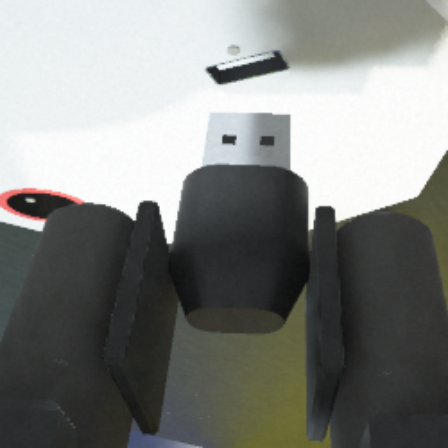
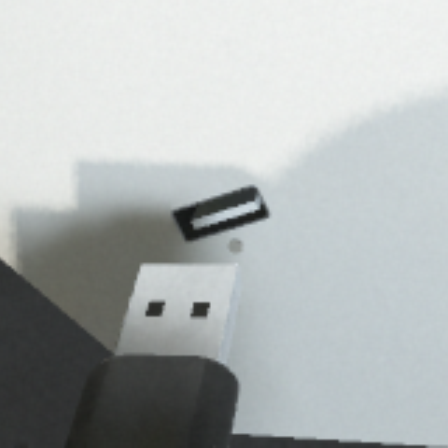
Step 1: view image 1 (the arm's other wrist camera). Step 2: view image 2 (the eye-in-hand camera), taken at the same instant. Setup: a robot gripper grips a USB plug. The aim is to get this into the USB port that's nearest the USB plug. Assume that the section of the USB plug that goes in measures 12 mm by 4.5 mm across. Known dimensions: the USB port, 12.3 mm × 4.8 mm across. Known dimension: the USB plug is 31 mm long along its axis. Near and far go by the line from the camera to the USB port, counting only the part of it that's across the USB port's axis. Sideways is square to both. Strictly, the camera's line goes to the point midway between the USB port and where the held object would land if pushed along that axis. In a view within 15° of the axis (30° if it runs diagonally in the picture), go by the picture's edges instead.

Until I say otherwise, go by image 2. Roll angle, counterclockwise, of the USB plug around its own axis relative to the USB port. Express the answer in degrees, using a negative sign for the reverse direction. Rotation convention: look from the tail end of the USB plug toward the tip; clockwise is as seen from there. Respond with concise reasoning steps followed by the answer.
Across its tip, its midline runs from (144, 273) to (241, 274)
Matched to the USB port, that would run from (150, 284) to (235, 263)
So it's rolled about 22° clockwise
Final answer: -22
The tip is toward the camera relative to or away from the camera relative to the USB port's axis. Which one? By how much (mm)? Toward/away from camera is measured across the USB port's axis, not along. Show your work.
Image 2: tip at (192, 274), USB port at (220, 214)
Image 1: tip at (250, 122), USB port at (247, 68)
Let g be the gap along the axis, d the offset away from image 2's camera, and s the offset to the right in image 2
s ≈ -0.6 mm
In image 2 it looks 7.1 mm out along the axis: 0.67 g + 0.74 d = 7.1
In image 1 it looks 8.0 mm out along the axis: 0.81 g - 0.56 d - 0.18 s = 8.0
Solving: g = 10.1 mm, d = 0.5 mm
Final answer: away, 0.5 mm
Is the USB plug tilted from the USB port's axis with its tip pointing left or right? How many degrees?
left, 7°
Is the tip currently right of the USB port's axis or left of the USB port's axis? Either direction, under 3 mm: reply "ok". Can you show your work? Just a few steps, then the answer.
Tip at (192, 274), USB port at (220, 214)
Gap along the axis ≈ 10.1 mm
Pushed straight in, it lands at (215, 215)
Its miss has a component of 4.2 px left
Scale that way ≈ 7.45 px/mm
Offset = 4.2 / 7.45 = 0.6 mm
Final answer: ok
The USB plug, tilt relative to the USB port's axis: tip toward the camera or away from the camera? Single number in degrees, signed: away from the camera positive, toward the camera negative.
-12
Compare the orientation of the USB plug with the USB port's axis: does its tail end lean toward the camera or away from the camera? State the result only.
away
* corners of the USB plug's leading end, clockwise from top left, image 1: (209, 110), (291, 112), (290, 133), (211, 131)
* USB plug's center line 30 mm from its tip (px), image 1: (235, 314)
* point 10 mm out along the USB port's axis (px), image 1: (246, 122)
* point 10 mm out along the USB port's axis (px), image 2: (198, 272)
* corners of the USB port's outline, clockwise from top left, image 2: (171, 212), (254, 186), (269, 215), (186, 241)
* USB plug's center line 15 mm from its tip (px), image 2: (157, 408)
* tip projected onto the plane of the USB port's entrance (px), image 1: (251, 67)
